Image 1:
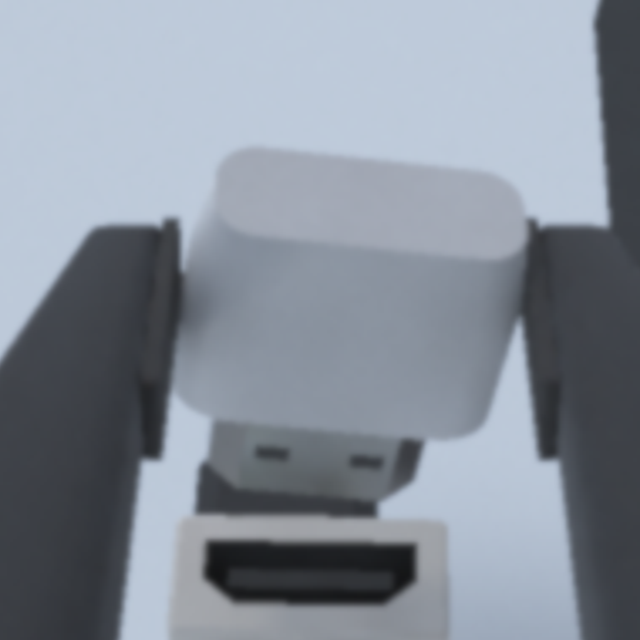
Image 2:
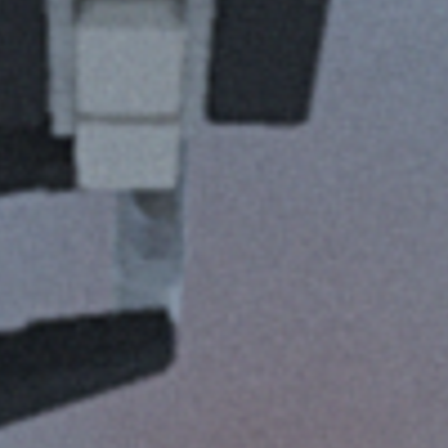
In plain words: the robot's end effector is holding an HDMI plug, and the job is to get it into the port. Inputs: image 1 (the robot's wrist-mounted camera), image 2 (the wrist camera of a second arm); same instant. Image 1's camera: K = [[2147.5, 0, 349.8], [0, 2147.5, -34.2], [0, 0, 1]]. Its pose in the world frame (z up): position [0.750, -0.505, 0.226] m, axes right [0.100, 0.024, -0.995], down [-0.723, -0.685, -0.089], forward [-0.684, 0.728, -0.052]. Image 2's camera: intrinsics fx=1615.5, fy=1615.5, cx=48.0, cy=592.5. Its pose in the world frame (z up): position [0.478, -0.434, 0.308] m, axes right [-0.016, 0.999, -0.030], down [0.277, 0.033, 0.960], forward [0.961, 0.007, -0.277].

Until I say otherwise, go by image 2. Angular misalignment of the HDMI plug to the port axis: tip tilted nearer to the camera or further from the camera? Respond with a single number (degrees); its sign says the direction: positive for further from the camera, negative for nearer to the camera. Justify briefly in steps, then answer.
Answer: Tip at (152, 160)
20 mm back along its center line: (148, 245)
If it were straight, that would be at (147, 267)
The difference has a component of 21.7 px further from the camera
At about 7.35 px/mm, that's 21.7 / 7.35 = 3.0 mm
Its tail end leans asin(3.0 / 20) = 9° that way, so its tip points nearer to the camera
Answer: -9
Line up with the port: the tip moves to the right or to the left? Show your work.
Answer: Tip at (152, 160), port at (127, 110)
Gap along the axis ≈ 8.0 mm
Pushed straight in, it lands at (154, 110)
Its miss has a component of 26.6 px to the right
Scale that way ≈ 10.07 px/mm
Offset = 26.6 / 10.07 = 2.6 mm
Answer: left
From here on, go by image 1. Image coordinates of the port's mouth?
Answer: (309, 572)
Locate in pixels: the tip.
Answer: (310, 468)
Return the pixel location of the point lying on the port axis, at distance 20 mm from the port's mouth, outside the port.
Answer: (306, 386)
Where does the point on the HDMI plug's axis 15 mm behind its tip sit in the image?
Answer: (343, 323)
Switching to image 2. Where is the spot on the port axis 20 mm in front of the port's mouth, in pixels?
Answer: (125, 227)
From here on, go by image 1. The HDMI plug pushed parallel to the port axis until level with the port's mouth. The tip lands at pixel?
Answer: (311, 539)
